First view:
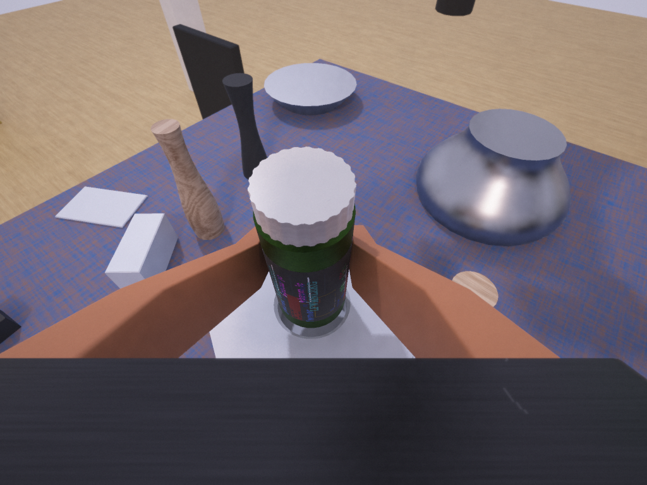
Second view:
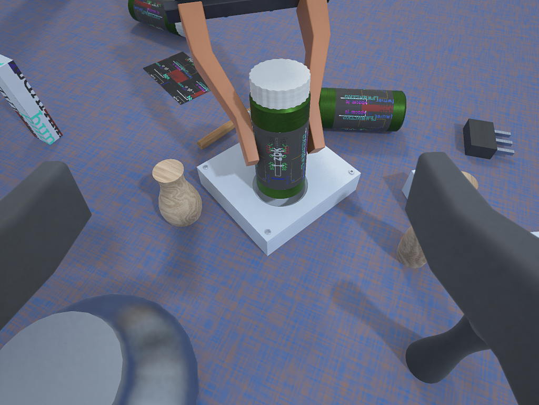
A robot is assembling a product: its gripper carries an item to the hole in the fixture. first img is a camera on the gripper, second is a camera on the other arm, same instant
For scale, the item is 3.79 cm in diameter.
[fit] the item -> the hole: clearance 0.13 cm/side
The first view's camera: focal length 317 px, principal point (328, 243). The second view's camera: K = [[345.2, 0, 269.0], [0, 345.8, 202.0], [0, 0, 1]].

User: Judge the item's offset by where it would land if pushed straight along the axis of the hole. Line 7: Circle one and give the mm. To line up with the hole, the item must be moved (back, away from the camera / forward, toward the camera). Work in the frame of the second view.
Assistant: Back, away from the camera, 1.2 mm
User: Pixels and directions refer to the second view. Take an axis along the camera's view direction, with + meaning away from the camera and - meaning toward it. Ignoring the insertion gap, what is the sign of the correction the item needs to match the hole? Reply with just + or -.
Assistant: +
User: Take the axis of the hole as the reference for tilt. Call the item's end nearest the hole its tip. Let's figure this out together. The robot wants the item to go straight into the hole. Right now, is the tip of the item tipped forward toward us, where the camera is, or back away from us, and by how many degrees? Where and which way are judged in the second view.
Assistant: Forward toward us, 4 degrees.
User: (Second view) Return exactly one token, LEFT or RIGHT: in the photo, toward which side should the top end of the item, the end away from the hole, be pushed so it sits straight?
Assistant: RIGHT
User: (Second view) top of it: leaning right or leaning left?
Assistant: left
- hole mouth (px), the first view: (312, 301)
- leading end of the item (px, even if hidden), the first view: (312, 297)
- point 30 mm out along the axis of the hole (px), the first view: (310, 273)
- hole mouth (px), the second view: (280, 183)
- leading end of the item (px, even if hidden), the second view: (280, 182)
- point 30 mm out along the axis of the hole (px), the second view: (280, 158)
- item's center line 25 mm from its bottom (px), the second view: (280, 158)
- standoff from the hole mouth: 3.5 mm
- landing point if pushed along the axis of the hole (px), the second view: (280, 185)
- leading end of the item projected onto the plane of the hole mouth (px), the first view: (312, 299)
